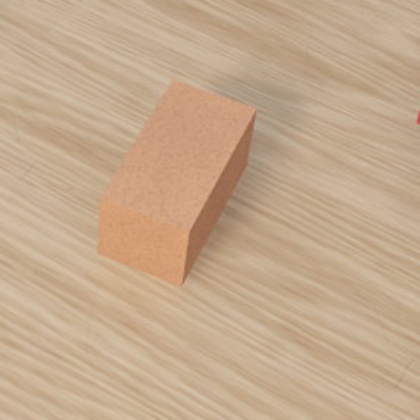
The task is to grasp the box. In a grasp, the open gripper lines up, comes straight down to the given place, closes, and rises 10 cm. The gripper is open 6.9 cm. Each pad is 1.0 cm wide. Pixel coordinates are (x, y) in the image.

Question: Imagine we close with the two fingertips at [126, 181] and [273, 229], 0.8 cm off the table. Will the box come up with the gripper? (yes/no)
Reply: yes
